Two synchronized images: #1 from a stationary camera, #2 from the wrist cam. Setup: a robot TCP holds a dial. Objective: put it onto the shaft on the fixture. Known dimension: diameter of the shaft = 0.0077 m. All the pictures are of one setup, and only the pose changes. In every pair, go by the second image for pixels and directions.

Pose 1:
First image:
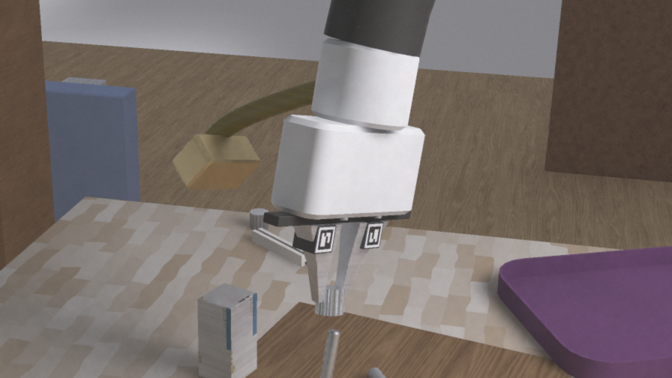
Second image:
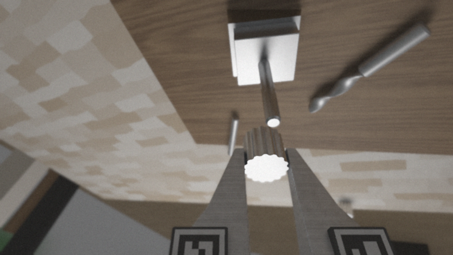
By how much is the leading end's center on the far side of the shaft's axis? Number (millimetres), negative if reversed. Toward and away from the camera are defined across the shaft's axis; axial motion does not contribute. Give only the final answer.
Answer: -2.8

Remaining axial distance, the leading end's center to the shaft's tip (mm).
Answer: 11.6 mm

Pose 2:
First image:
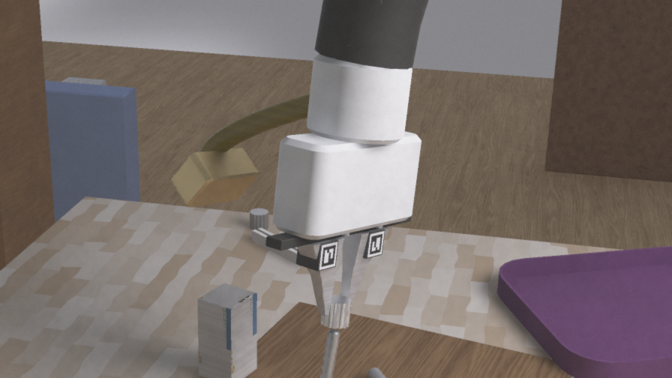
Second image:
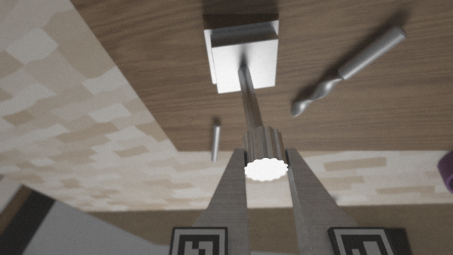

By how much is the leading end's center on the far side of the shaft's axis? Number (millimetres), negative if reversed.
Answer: -1.3

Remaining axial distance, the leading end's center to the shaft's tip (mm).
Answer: 3.7 mm

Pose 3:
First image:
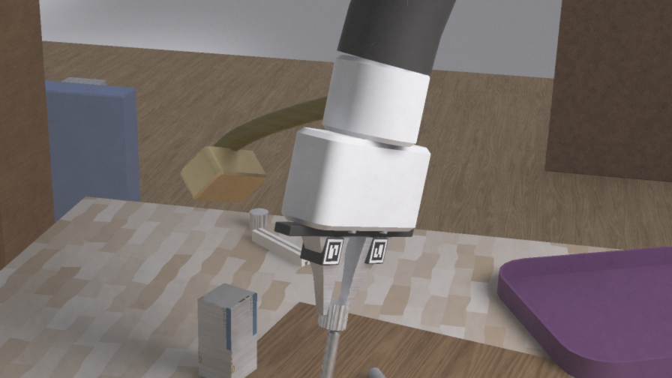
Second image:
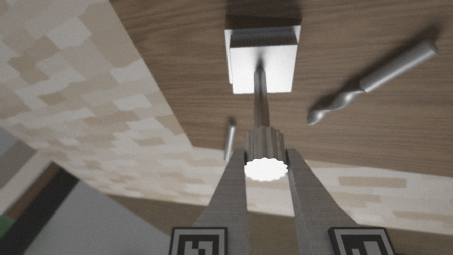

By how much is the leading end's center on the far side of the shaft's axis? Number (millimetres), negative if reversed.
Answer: -2.5

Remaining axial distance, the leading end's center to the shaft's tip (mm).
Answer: 2.1 mm
